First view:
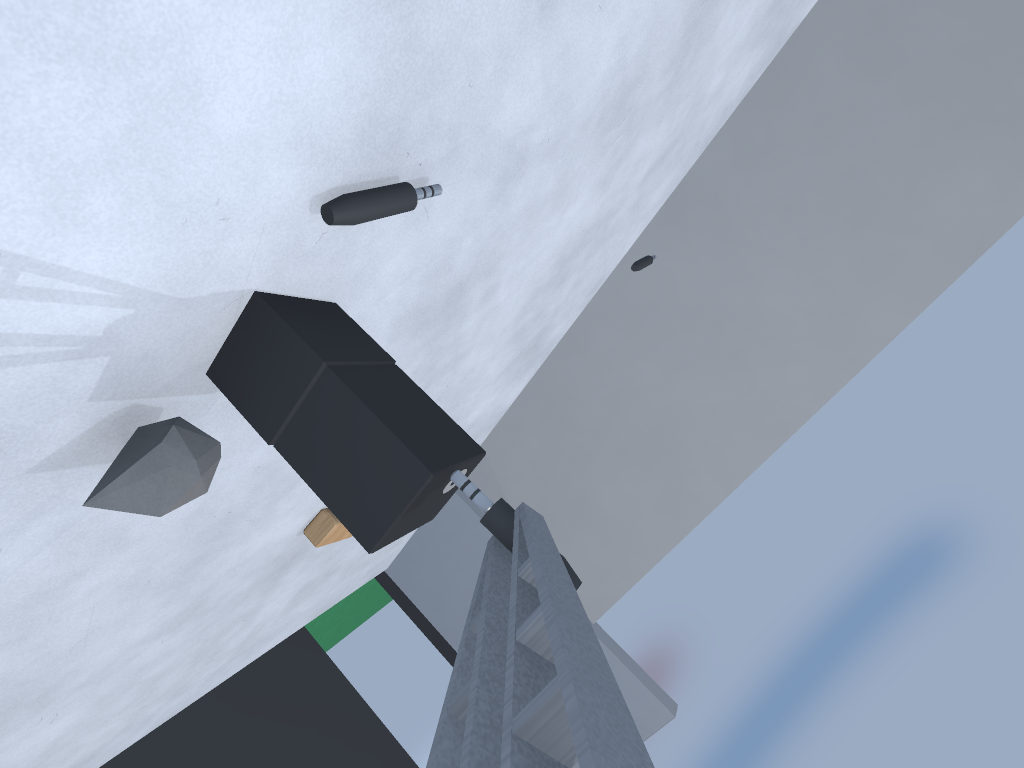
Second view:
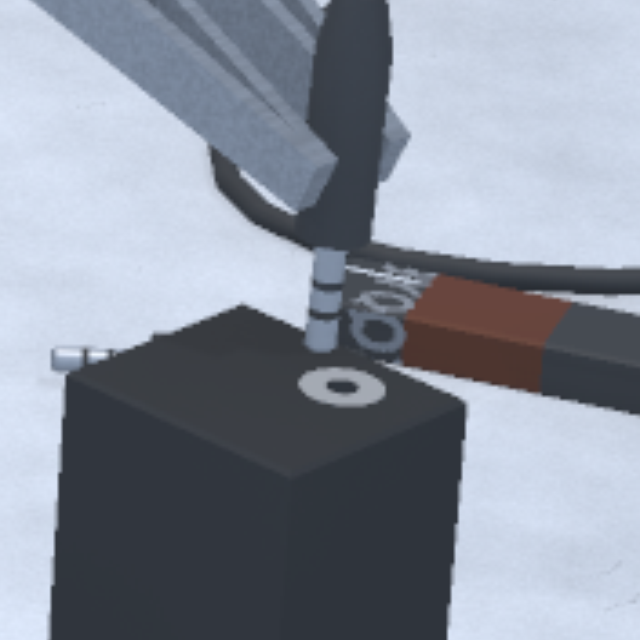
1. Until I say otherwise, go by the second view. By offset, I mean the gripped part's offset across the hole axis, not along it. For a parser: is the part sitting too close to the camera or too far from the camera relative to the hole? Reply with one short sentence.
It is too far from the camera.
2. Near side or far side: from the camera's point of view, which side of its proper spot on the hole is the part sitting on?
Far side
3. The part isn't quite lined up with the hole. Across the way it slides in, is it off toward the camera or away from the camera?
away
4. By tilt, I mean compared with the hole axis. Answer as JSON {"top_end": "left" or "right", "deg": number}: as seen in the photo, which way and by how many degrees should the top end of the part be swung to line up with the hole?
{"top_end": "left", "deg": 1.8}
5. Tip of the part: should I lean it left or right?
Right.
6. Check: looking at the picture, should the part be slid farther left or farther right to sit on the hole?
Farther right
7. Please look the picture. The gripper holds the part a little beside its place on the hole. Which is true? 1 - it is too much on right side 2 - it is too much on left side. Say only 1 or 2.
2
